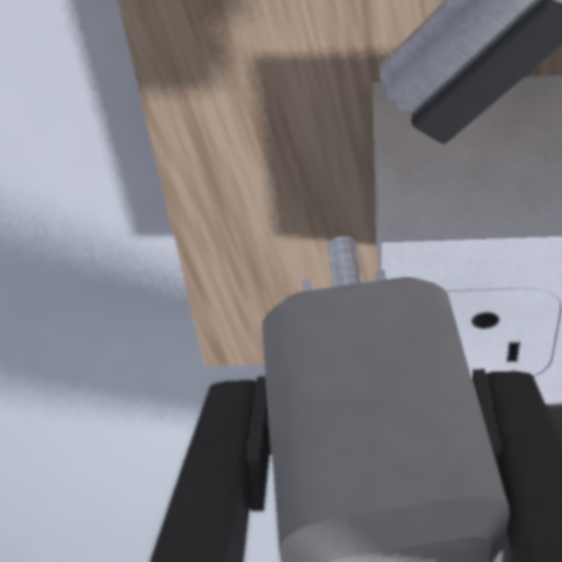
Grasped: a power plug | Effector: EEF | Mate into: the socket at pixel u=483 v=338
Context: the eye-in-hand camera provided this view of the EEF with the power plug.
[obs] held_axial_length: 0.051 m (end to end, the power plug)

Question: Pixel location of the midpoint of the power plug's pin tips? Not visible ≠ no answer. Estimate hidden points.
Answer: (342, 266)
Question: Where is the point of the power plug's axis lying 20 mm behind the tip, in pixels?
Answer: (360, 372)
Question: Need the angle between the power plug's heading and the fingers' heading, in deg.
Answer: 19
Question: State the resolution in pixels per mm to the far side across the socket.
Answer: 2.9
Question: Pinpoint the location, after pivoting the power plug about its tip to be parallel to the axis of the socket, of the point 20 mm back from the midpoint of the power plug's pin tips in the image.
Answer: (343, 373)
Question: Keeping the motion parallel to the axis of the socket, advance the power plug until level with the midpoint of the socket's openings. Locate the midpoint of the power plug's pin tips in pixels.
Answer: (342, 225)
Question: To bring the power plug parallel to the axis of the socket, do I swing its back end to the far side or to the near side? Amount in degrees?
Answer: 1° to the near side
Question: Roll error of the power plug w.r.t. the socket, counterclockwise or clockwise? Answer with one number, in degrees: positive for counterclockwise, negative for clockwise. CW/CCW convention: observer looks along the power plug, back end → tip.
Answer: 0
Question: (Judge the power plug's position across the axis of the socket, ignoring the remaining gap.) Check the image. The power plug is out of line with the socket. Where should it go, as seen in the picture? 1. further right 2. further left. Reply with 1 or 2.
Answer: 1
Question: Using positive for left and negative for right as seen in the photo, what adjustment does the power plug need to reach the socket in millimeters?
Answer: -25 mm
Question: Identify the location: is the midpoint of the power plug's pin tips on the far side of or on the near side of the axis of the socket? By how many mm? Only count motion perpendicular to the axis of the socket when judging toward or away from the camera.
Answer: 37 mm to the near side
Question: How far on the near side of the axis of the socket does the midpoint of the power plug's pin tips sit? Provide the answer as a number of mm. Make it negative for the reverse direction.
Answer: +37
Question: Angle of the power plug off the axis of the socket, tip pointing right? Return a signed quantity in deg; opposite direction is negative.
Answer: -7
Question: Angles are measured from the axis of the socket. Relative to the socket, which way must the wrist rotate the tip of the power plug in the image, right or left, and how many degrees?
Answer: Right, 7 degrees
